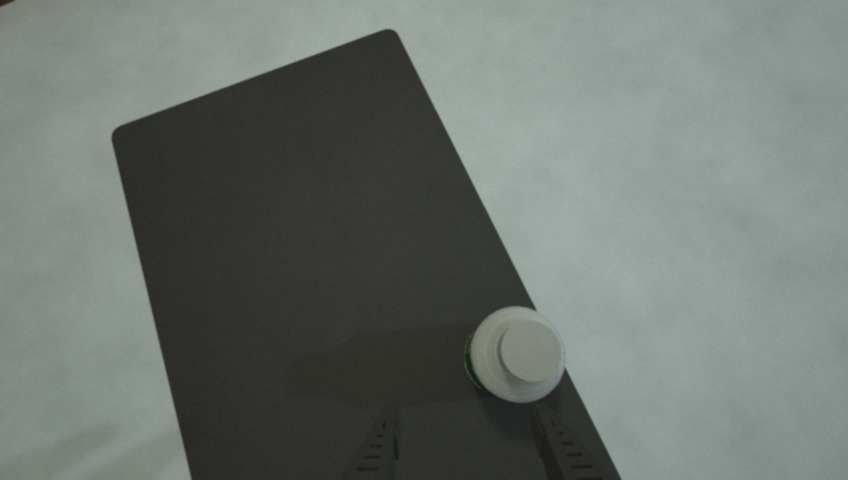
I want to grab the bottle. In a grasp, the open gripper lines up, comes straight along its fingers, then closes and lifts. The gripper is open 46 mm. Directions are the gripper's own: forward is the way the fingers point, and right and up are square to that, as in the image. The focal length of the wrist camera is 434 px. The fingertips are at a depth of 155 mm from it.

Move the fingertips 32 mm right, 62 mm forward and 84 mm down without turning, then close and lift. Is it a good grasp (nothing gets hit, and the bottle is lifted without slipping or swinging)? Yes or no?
No
